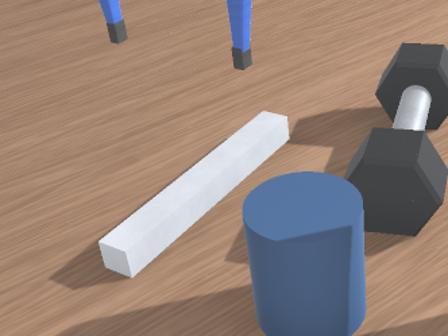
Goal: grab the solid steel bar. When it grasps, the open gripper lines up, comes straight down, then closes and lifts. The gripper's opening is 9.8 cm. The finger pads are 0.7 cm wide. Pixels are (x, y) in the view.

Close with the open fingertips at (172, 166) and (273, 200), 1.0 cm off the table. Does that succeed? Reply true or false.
true
